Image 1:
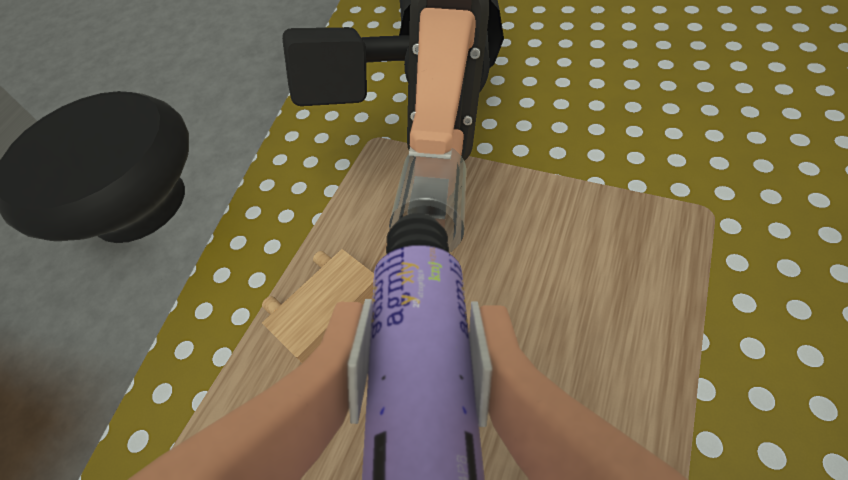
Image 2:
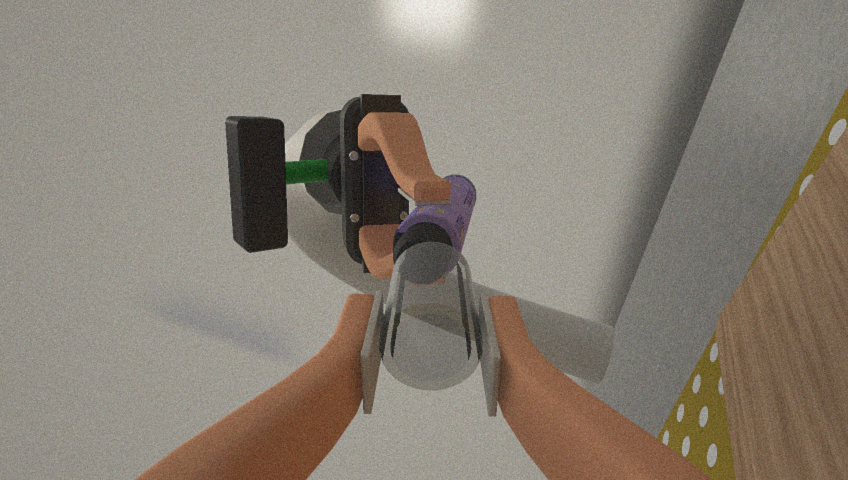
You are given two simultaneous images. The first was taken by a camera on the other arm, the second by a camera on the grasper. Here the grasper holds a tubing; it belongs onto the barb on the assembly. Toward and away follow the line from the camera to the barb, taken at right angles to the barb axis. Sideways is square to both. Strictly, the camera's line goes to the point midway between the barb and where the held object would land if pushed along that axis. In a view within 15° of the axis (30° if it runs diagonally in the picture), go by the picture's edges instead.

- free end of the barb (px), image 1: (417, 230)
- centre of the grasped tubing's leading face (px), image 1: (426, 230)
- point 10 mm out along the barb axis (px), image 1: (416, 206)
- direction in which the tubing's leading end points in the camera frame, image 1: [-0.09, 0.62, -0.78]
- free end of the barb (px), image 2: (418, 261)
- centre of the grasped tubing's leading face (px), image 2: (431, 277)
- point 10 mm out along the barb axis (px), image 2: (412, 272)
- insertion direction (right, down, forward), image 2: [0.15, -0.25, 0.96]
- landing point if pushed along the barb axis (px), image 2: (433, 272)
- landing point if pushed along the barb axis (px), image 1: (426, 241)
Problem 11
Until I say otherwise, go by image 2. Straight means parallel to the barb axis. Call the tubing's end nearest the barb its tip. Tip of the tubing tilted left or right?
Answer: Left
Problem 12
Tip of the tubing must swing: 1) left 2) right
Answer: 2
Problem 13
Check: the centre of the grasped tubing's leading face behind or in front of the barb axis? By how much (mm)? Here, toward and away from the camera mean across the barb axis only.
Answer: behind, 0.9 mm
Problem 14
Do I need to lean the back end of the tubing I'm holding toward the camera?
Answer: Yes.
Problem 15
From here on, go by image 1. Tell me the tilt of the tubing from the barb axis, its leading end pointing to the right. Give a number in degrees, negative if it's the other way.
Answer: -7
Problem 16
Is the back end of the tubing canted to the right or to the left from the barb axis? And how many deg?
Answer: right, 7°
